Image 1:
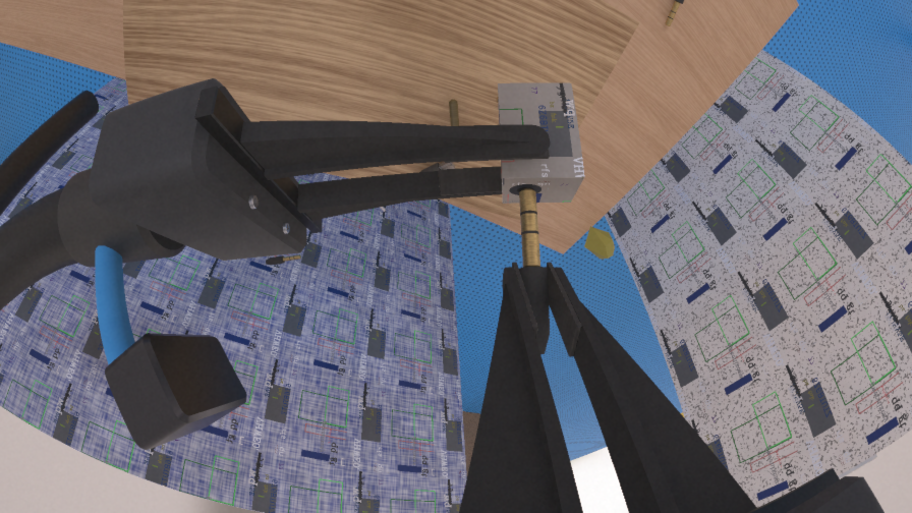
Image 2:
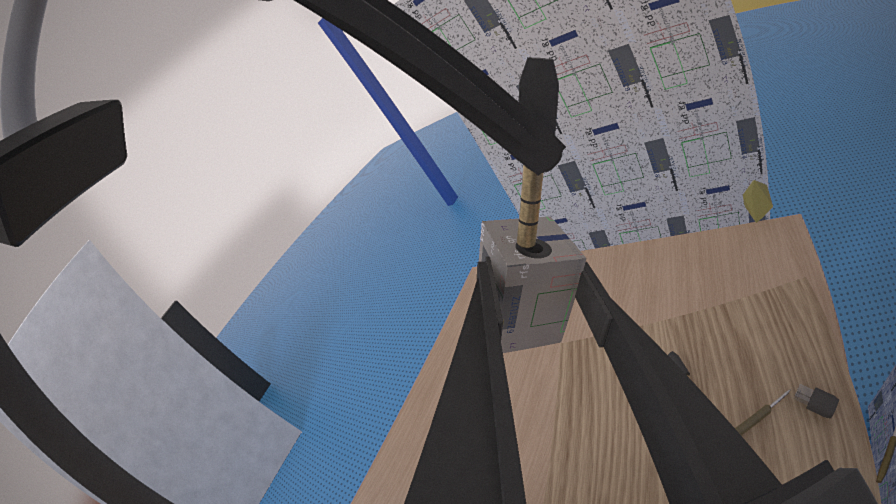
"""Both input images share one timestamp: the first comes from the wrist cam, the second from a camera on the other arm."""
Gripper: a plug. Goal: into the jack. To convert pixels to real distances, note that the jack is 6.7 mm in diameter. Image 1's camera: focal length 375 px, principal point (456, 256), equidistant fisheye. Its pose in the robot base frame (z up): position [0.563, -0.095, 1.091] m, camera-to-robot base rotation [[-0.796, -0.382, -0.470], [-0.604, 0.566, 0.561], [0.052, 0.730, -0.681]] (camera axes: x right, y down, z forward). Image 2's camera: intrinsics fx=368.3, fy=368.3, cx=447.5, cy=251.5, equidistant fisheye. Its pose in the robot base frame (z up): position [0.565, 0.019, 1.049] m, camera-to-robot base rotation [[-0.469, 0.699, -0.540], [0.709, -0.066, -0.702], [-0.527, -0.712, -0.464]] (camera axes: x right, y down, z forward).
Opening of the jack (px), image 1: (525, 190)

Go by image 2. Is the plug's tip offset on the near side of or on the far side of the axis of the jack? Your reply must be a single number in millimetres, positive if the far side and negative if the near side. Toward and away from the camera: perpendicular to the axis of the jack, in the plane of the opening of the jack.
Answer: -0.9

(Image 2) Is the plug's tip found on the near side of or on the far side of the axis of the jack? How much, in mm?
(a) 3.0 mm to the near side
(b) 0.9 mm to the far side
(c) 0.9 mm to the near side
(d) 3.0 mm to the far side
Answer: c
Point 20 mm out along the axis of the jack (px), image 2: (542, 193)
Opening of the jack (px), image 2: (533, 247)
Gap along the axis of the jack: 1.3 mm
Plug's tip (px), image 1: (527, 190)
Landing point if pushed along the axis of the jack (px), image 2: (525, 247)
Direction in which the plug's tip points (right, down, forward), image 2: [0.02, 0.83, 0.55]
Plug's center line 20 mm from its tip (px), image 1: (530, 242)
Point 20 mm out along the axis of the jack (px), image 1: (527, 240)
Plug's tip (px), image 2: (525, 244)
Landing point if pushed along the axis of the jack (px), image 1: (527, 187)
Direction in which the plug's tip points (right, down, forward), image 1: [0.00, -0.98, 0.21]
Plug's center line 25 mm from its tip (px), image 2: (532, 174)

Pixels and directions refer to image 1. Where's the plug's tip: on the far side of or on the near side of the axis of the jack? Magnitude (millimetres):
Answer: 2.9 mm to the near side

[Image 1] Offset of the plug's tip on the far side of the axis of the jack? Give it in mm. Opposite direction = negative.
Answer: -2.9
